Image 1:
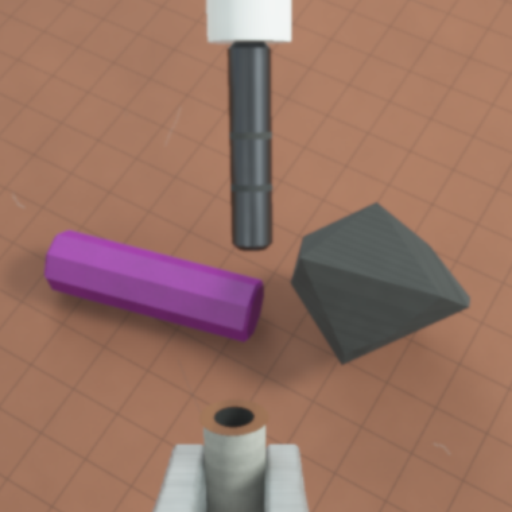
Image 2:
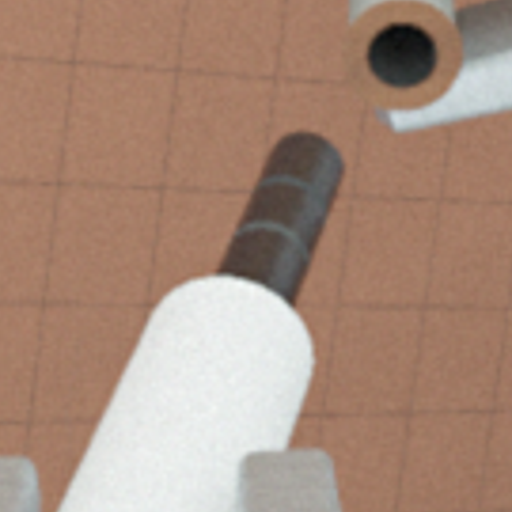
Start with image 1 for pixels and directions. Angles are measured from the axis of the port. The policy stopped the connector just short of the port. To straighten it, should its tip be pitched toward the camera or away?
Its tip should be pitched away from the camera.

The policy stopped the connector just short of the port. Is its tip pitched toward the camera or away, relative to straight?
Its tip is pitched toward the camera.

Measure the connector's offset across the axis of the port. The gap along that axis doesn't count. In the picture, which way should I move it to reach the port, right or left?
left

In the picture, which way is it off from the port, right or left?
right

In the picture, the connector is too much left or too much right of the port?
Too much right

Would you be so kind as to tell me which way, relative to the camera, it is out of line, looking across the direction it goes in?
Away from the camera

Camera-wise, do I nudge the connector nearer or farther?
nearer

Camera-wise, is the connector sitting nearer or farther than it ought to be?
farther
